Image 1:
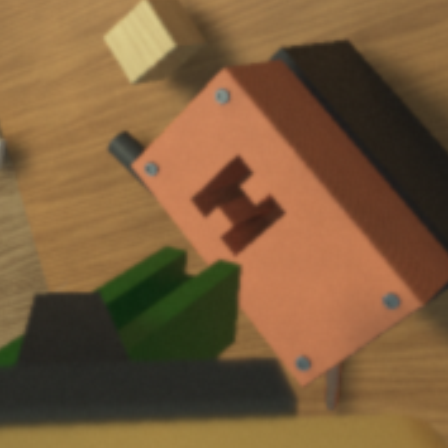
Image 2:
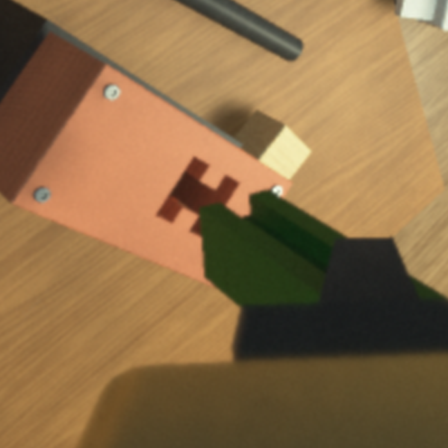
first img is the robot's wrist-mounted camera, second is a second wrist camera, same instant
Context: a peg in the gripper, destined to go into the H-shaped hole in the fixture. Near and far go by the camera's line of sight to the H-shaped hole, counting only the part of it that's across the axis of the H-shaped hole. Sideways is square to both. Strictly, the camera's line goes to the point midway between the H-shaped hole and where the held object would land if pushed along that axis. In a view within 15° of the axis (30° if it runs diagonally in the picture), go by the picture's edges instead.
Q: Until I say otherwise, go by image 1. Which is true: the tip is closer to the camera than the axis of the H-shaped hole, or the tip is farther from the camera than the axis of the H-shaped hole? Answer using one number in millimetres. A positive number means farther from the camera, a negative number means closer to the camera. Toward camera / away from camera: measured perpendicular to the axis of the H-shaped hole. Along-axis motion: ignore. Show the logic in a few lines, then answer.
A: Image 1: tip at [202, 291], H-shaped hole at [236, 206]
Image 2: tip at [234, 231], H-shaped hole at [199, 198]
Let g be the gap along the axis, d the offset away from image 1's camera, and s the offset downward in image 1
s ≈ 15.9 mm
In image 1 it looks 15.5 mm out along the axis: 0.49 g + 0.87 d - 0.06 s = 15.5
In image 2 it looks 12.3 mm out along the axis: 0.63 g + 0.1 d - 0.77 s = 12.3
Solving: g = 39.5 mm, d = -3.3 mm
Final answer: -3.3

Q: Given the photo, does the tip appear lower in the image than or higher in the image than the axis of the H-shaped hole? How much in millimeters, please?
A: 15.9 mm lower

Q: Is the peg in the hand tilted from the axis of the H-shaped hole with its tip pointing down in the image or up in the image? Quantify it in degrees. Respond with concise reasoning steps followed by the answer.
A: Tip at [202, 291]
30 mm back along its center line: [137, 340]
If it were straight, that would be at [132, 330]
The difference has a component of 11.3 px down in the image
At about 4.79 px/mm, that's 11.3 / 4.79 = 2.4 mm
Its rear end leans asin(2.4 / 30) = 5° that way, so its tip points up in the image
Final answer: 5 deg up

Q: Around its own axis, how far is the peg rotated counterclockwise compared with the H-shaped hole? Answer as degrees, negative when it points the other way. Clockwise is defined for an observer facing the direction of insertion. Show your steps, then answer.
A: Across its tip, its midline runs from [168, 282] to [236, 301]
Matched to the H-shaped hole, that would run from [177, 262] to [226, 321]
So it's rolled about 40° counterclockwise
Final answer: 40
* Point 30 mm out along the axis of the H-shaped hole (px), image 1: [181, 229]
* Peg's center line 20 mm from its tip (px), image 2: [276, 261]
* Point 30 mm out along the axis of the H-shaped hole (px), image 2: [254, 237]
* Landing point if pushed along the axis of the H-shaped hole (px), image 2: [160, 177]
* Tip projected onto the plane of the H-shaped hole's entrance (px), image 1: [273, 252]

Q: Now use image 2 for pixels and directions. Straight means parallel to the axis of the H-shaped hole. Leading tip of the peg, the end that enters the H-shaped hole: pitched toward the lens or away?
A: Away

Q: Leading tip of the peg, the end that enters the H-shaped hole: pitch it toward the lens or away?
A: Toward the lens
